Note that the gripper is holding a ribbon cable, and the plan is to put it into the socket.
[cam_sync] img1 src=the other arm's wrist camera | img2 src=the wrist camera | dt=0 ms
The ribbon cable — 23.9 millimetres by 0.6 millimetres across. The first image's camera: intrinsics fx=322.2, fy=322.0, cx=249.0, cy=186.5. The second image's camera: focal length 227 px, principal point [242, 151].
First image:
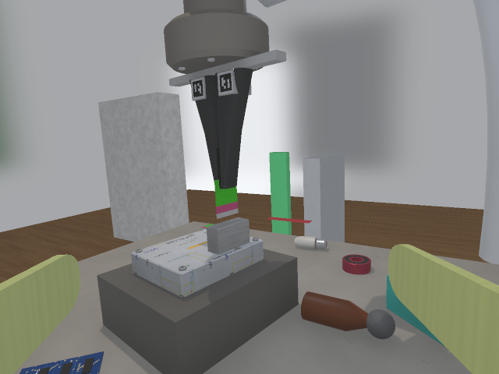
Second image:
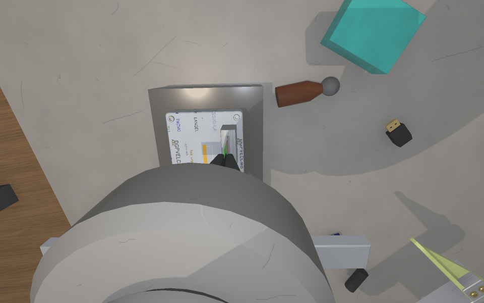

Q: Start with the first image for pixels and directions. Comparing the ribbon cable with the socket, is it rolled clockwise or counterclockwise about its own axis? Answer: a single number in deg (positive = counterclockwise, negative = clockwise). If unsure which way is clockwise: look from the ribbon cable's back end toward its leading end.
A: 0.0
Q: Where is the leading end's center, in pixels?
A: [227, 215]
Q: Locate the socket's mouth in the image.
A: [228, 222]
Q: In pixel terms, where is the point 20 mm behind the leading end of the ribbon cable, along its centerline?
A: [226, 191]
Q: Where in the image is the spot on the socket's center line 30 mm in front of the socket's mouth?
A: [226, 187]
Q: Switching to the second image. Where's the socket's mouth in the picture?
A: [228, 150]
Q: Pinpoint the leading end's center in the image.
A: [228, 152]
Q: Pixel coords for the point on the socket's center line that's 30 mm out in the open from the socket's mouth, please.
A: [225, 162]
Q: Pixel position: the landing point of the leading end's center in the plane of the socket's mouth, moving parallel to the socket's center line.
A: [228, 150]
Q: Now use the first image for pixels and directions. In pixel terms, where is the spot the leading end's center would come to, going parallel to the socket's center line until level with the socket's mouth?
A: [228, 222]
